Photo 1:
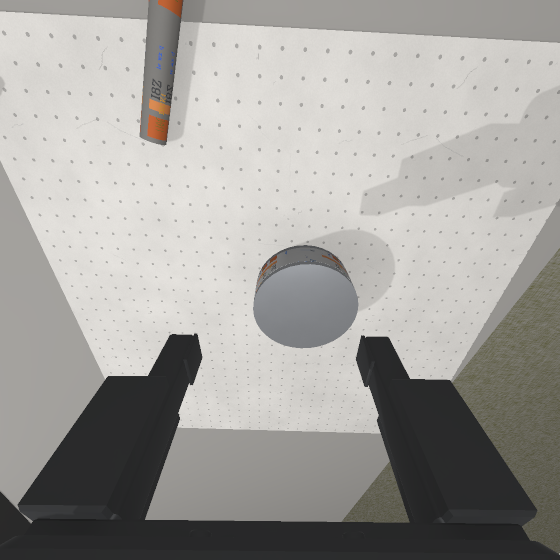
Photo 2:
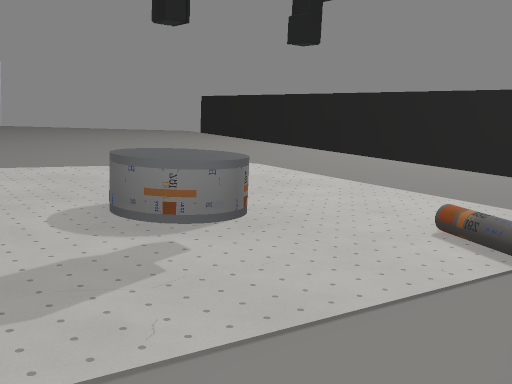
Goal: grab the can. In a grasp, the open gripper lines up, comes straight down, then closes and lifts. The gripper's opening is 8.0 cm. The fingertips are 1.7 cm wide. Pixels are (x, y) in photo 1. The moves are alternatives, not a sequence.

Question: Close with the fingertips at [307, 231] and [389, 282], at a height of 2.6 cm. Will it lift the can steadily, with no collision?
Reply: No

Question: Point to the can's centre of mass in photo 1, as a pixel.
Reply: [303, 298]

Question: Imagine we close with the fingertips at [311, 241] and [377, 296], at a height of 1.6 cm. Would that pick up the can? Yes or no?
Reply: No
